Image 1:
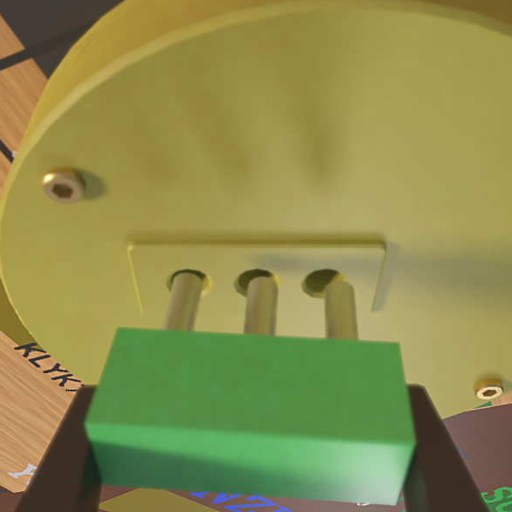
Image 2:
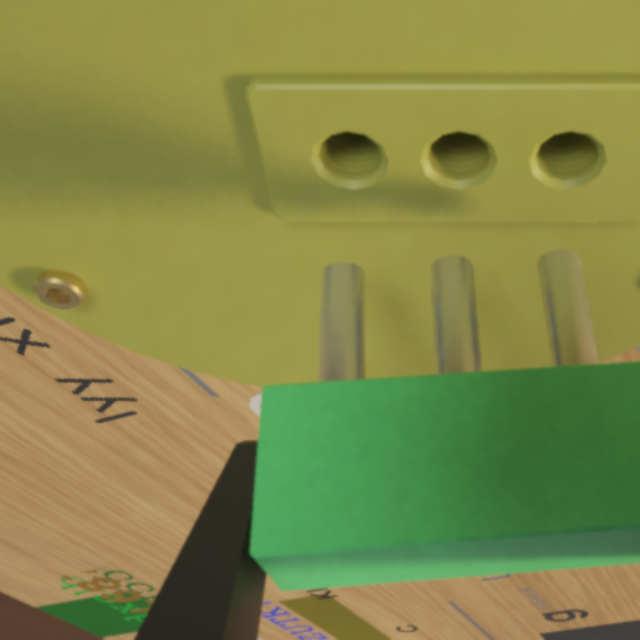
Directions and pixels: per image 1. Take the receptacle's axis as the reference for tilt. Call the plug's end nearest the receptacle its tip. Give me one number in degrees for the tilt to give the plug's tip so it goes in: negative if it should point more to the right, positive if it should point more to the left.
+4°

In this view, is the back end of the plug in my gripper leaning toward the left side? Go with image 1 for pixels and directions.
Yes

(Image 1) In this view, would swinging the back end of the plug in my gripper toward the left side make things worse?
Yes

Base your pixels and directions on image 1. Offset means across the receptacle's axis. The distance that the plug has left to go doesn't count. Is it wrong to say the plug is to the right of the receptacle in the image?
No

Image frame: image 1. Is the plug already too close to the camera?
Yes

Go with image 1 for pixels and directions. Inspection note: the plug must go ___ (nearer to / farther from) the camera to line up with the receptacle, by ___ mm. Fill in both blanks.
Farther from, 8.7 mm

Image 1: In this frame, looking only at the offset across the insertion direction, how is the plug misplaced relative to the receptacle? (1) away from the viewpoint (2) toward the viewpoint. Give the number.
2

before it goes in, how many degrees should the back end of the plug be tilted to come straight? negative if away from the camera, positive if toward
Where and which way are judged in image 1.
-9°
